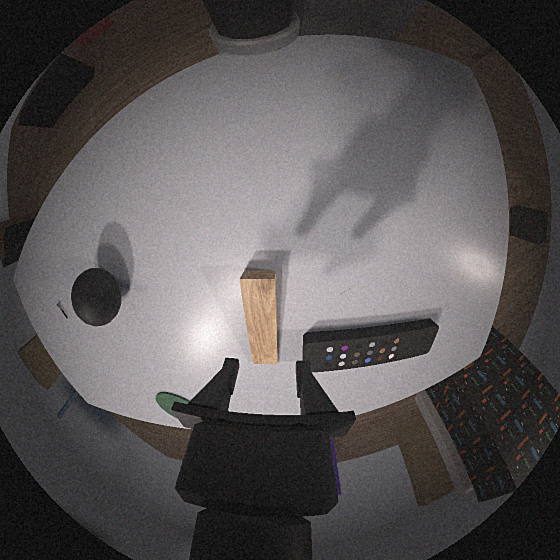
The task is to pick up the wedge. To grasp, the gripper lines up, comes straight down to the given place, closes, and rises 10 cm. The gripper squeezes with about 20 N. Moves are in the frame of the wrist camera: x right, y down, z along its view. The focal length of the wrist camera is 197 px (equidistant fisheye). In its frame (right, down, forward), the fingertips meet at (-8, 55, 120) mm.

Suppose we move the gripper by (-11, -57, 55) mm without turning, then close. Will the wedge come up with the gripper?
Yes
